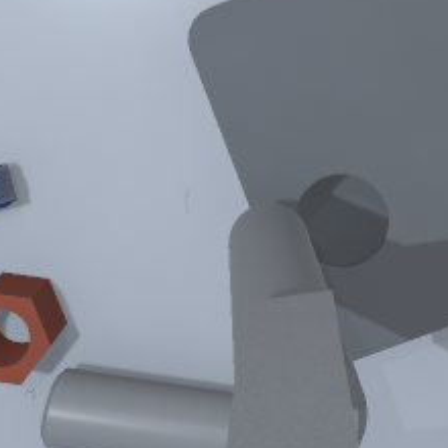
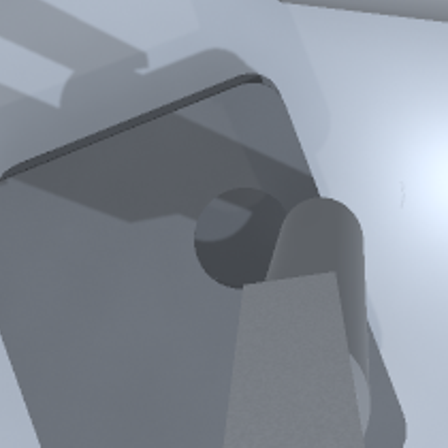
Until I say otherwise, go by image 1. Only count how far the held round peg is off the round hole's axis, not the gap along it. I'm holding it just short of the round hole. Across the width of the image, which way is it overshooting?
To the left.
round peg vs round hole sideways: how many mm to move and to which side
19 mm, right
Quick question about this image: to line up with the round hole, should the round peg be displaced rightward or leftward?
It should be displaced rightward.
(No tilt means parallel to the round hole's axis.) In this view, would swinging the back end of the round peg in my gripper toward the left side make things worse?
No
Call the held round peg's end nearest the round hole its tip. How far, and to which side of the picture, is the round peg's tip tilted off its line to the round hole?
8.9° to the left
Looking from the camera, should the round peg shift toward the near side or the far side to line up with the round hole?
Near side
